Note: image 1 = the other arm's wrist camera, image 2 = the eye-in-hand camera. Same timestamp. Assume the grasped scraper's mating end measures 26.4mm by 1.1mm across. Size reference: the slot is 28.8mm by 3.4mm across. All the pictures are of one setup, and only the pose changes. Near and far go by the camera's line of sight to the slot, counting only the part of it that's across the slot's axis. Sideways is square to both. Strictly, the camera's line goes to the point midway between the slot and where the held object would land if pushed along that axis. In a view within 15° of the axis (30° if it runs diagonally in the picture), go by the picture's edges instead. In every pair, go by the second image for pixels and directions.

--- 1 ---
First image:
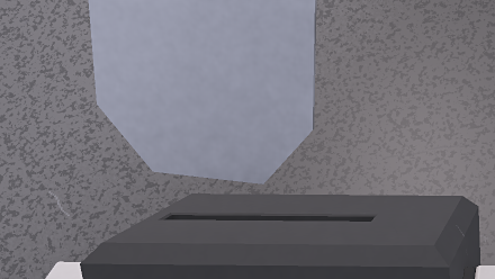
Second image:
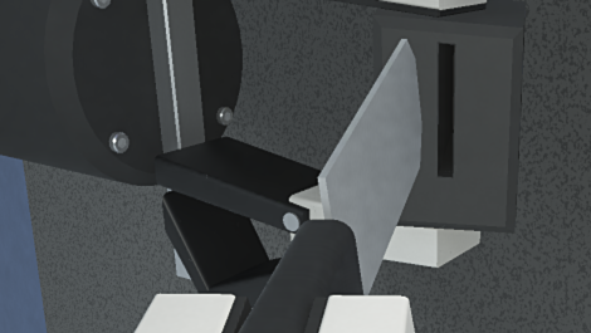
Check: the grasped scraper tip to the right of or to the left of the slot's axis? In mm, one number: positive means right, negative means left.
-4.8

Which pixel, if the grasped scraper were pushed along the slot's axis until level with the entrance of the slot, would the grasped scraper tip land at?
[420, 85]

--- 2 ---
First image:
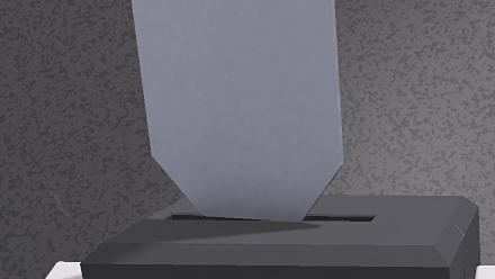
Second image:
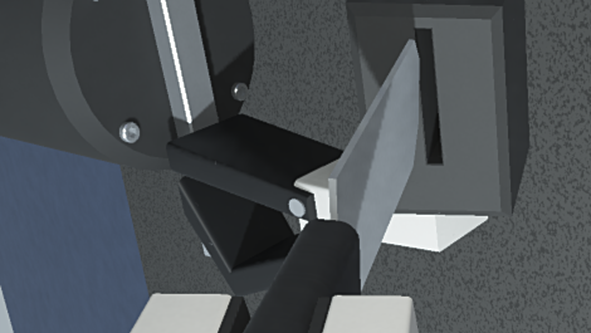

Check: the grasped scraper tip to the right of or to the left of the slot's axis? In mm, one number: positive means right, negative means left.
-2.6

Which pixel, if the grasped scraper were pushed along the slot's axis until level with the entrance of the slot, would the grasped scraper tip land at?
[417, 91]

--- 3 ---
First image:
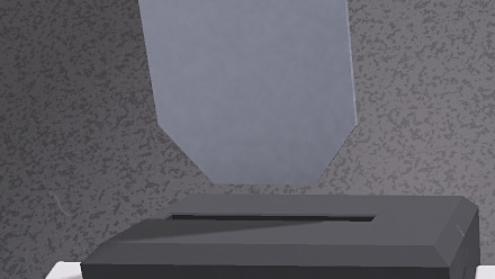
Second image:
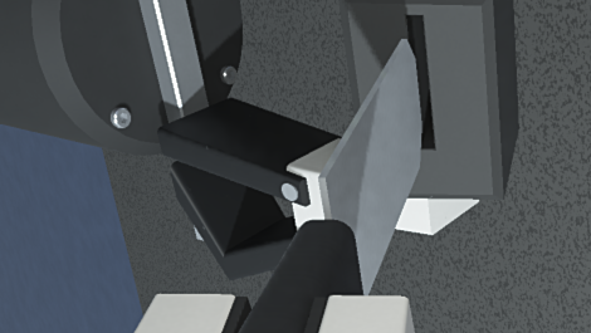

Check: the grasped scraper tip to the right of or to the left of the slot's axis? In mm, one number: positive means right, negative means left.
0.0

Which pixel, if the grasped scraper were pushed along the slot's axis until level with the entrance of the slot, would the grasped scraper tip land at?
[421, 84]

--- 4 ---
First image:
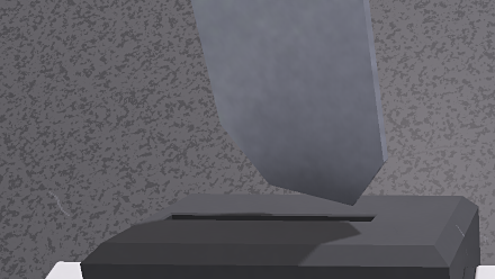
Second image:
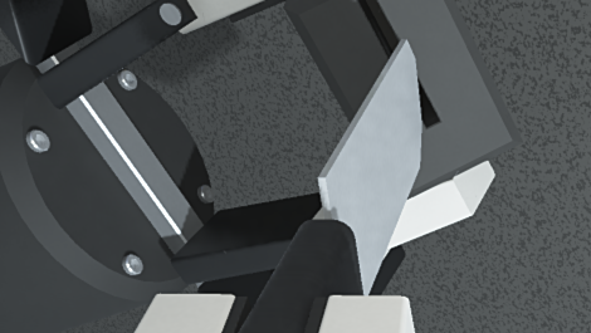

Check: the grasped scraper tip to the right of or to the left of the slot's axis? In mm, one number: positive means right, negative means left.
2.7

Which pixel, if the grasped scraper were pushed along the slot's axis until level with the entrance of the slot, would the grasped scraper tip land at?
[416, 88]

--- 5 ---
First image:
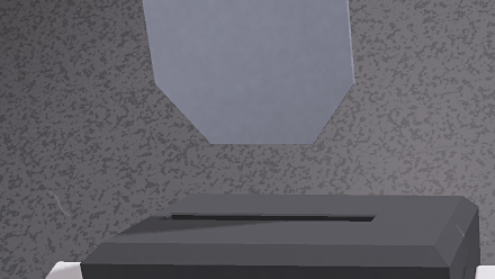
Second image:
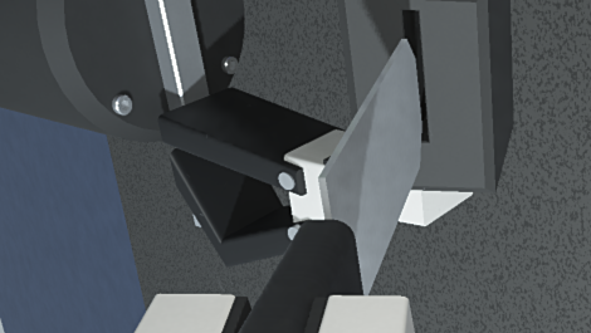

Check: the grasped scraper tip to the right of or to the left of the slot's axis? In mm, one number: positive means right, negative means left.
1.6

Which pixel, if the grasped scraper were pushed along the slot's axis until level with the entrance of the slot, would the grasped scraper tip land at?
[425, 76]

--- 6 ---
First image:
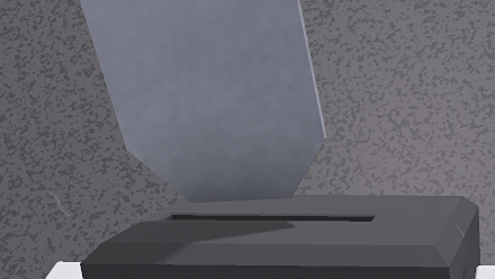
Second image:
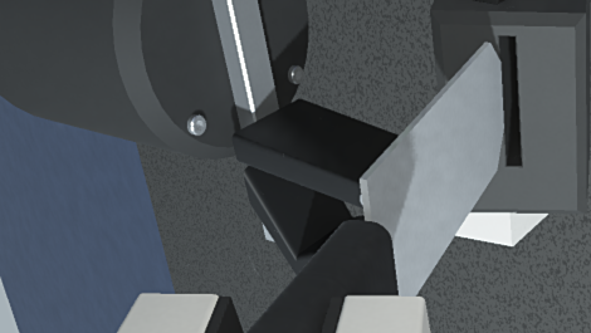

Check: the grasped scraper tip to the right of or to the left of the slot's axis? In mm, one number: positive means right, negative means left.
-2.3

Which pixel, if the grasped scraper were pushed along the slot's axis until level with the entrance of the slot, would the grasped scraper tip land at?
[502, 90]
